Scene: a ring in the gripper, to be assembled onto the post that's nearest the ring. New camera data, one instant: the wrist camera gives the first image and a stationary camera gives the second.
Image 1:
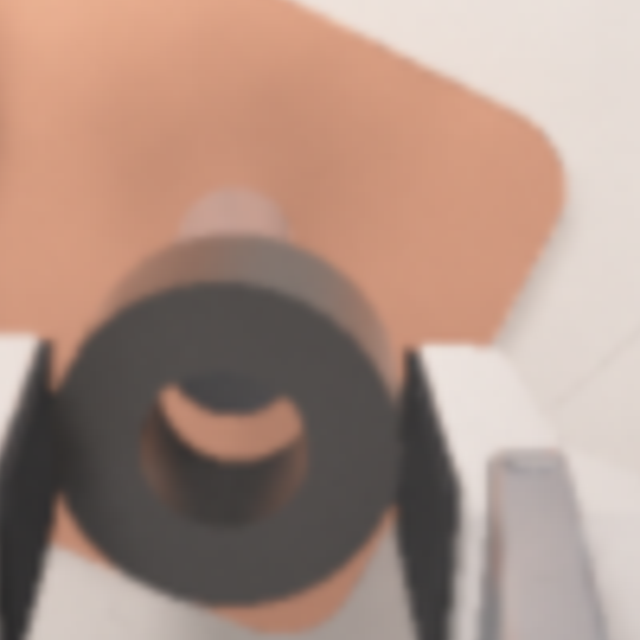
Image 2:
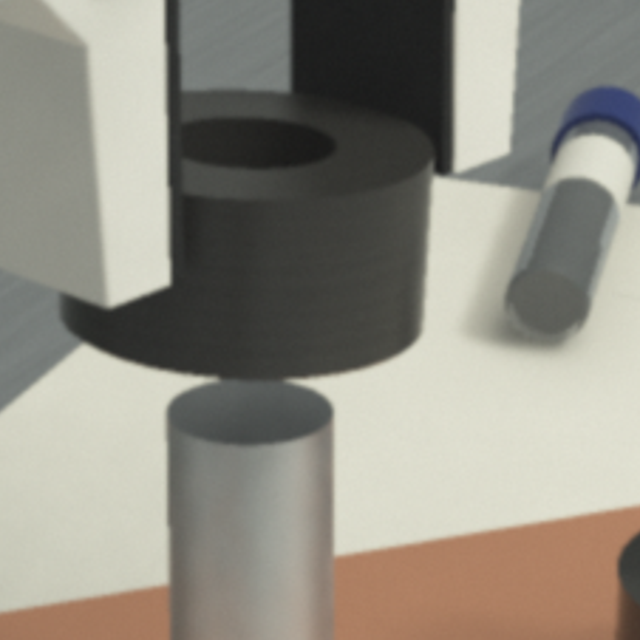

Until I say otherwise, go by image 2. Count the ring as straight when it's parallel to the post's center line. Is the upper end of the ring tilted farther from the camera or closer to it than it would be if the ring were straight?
farther

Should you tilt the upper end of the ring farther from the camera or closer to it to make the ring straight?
closer

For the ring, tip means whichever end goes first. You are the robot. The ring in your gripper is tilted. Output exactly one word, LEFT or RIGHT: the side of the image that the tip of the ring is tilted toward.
LEFT

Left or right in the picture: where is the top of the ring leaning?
Right

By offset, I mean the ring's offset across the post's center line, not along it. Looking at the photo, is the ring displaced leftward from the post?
Yes
